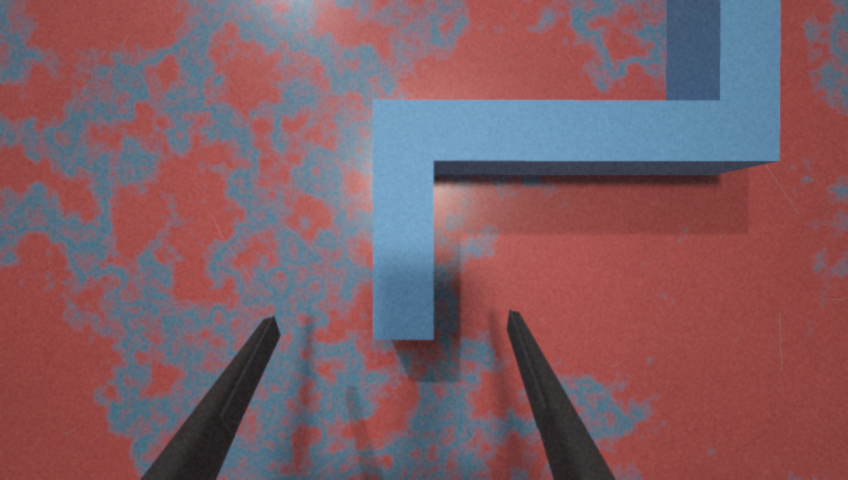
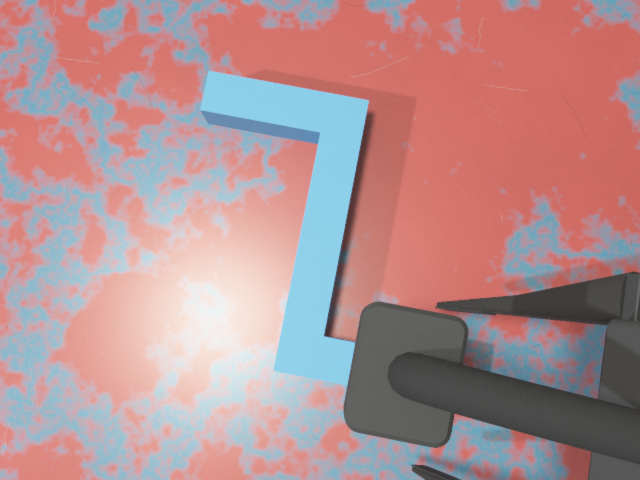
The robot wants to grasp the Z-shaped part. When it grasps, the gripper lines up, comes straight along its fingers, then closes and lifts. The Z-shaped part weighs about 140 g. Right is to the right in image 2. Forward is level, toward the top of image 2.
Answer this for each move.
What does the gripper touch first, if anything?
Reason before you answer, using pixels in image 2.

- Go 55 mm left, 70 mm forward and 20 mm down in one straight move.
Path of the gripper's tip: (430, 386) to (315, 245)
Height above the table: 36 mm to 16 mm
After 46 mm, a finger hits the Z-shaped part at (368, 389).
Answer: The Z-shaped part
